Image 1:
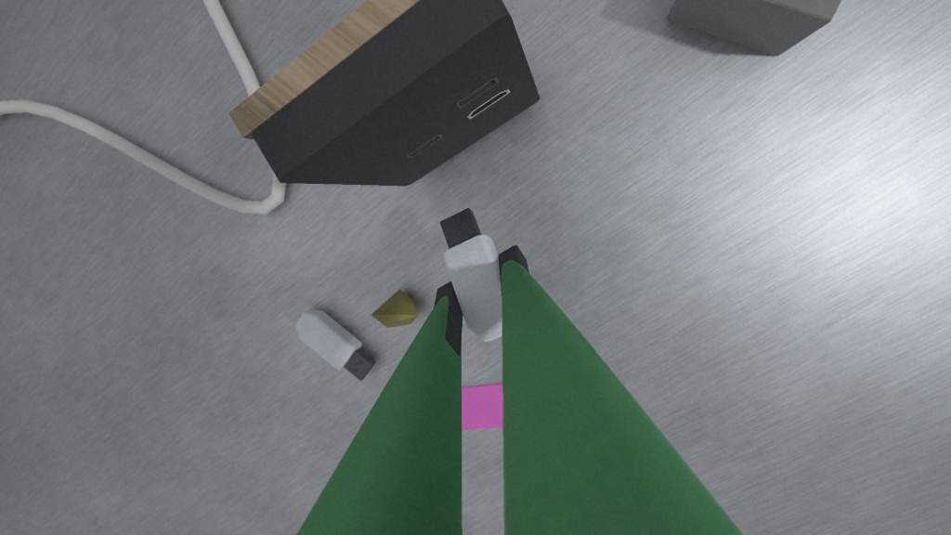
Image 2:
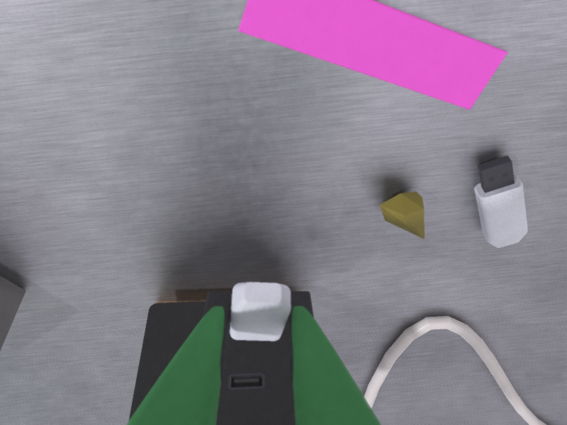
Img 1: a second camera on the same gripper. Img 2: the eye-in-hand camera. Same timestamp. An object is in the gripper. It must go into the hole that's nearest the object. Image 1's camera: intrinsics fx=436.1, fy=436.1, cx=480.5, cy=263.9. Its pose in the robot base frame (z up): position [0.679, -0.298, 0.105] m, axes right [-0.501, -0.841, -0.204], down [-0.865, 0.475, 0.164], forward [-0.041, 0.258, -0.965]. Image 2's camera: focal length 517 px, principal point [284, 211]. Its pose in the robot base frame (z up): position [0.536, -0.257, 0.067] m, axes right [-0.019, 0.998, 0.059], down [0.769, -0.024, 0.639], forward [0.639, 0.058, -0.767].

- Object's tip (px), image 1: [456, 216]
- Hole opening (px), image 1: [425, 146]
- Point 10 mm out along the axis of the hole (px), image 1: [439, 171]
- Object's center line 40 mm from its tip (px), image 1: [493, 320]
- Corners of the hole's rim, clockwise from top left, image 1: [408, 155], [437, 135], [441, 137], [413, 156]
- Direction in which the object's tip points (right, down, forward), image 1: [-0.33, -0.90, 0.29]
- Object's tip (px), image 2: [253, 336]
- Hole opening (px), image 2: [246, 381]
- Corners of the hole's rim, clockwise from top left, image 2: [230, 376], [262, 375], [262, 386], [230, 387]
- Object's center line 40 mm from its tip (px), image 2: [261, 298]
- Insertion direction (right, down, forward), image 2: [-0.02, 0.77, 0.64]
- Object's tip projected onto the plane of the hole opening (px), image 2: [255, 377]
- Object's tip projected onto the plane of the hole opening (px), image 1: [418, 152]
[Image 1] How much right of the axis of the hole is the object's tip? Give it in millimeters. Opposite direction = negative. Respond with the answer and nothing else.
-2.9
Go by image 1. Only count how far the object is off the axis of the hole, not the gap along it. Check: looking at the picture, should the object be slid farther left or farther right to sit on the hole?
Farther right
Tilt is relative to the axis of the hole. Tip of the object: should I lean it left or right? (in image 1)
Left.
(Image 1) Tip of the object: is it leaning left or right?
Right.
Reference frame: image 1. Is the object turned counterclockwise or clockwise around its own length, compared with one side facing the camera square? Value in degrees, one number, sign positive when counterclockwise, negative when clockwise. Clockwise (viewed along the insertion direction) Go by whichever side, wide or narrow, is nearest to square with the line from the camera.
15
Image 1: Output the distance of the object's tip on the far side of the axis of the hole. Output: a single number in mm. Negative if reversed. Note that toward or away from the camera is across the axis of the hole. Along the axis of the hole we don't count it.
2.5
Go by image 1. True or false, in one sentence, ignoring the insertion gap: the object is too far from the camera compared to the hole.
True, it is too far from the camera.
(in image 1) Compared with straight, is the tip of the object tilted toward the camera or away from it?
The tip is tilted 20° away from the camera.
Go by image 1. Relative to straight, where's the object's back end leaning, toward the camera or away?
It's leaning toward the camera.
